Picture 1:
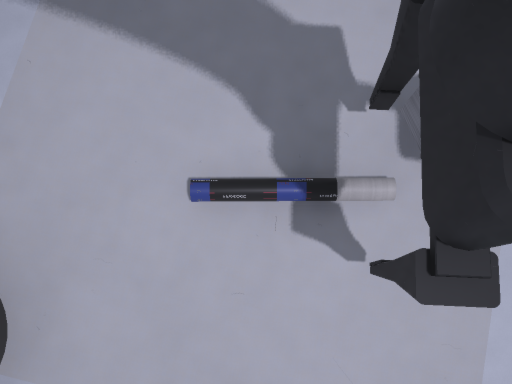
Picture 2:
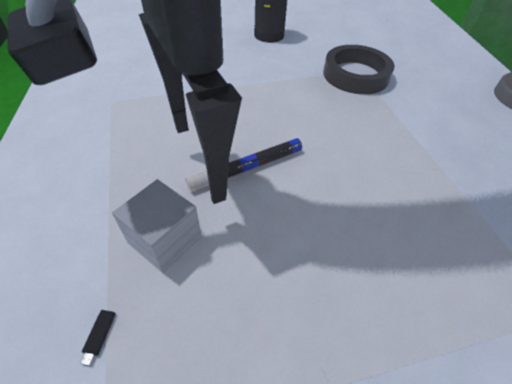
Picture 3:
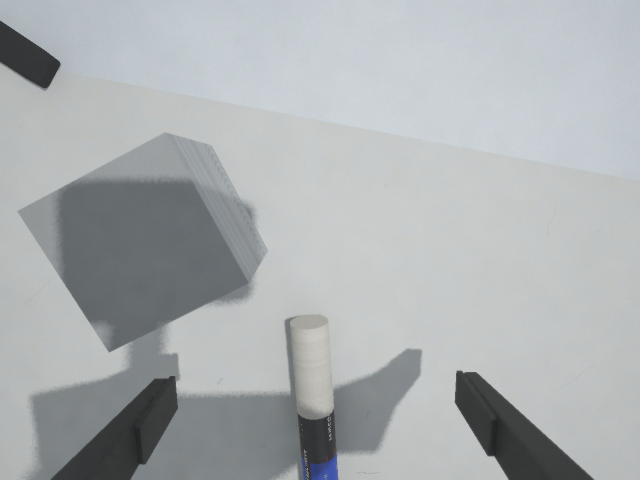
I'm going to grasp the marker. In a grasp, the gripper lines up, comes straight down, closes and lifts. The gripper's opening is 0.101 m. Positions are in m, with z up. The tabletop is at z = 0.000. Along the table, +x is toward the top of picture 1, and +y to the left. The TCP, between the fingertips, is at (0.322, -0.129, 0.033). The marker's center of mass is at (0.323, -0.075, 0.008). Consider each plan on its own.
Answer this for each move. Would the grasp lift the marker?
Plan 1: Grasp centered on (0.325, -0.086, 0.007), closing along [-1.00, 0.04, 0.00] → Yes.
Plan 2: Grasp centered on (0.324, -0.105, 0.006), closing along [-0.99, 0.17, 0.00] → Yes.
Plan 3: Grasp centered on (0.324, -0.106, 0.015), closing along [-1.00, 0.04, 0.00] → No.
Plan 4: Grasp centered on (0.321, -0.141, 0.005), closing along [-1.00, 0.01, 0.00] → Yes.
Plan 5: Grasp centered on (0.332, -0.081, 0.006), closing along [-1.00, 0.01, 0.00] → Yes.
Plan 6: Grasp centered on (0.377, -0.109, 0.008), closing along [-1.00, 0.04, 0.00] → No.
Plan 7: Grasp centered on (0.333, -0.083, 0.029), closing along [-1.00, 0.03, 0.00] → No.
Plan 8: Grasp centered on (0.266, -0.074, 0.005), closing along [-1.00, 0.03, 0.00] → No.
